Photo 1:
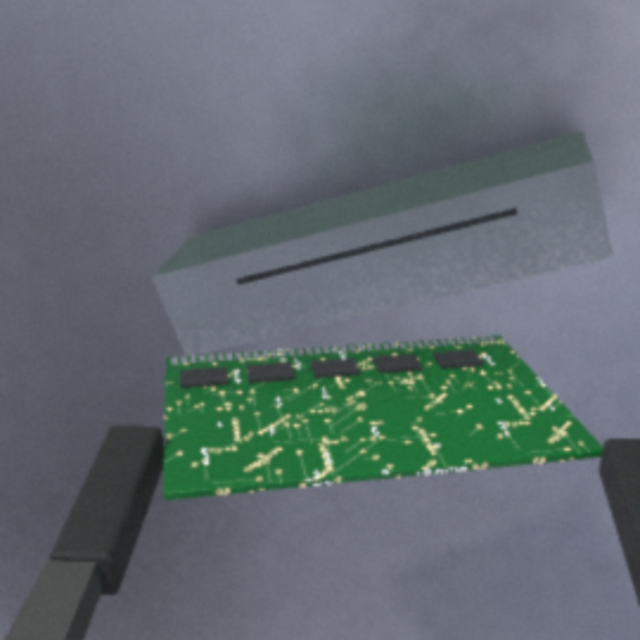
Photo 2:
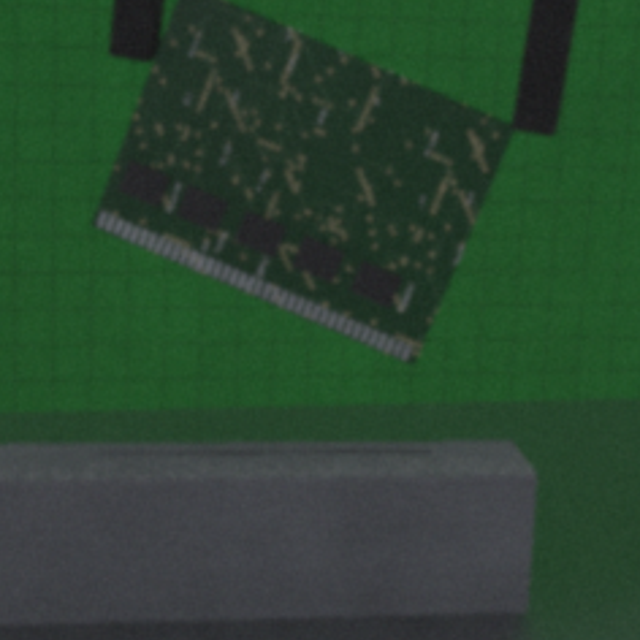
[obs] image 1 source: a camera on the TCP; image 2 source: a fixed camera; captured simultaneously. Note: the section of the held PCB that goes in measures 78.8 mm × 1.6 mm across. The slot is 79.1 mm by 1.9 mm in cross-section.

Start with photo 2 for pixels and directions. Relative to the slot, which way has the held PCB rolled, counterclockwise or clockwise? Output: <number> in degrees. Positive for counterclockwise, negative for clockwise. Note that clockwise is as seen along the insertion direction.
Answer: -18
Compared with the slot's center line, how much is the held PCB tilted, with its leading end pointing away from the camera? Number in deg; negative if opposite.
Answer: 0
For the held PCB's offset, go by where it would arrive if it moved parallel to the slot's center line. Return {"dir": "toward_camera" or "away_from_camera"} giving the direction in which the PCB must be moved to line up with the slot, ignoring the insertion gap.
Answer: {"dir": "away_from_camera"}
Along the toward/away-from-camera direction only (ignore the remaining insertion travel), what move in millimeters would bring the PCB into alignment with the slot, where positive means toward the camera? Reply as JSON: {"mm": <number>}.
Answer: {"mm": -10.0}
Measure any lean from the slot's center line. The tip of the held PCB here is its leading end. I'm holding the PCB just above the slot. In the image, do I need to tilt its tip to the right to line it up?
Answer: Yes
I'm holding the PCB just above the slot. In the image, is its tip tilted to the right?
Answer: No
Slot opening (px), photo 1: (371, 247)
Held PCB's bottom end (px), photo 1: (339, 348)
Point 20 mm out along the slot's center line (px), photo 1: (361, 275)
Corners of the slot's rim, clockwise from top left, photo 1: (240, 277), (510, 208), (512, 215), (243, 284)
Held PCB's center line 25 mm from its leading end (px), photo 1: (360, 394)
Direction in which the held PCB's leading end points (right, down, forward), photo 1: [-0.22, -0.38, 0.90]
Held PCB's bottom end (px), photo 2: (253, 295)
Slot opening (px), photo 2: (266, 452)
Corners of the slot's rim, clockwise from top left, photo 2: (100, 452), (426, 449), (427, 452), (100, 454)
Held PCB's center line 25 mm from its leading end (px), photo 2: (294, 192)
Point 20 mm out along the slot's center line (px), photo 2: (269, 369)
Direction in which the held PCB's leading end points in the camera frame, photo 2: [-0.39, 0.90, 0.20]
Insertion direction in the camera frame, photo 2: [-0.06, 0.96, 0.26]
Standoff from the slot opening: 40.0 mm
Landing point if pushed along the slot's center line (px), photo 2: (247, 465)
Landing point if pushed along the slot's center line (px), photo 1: (362, 284)
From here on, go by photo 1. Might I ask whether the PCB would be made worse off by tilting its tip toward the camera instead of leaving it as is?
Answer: No
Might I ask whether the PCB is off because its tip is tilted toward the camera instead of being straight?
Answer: No
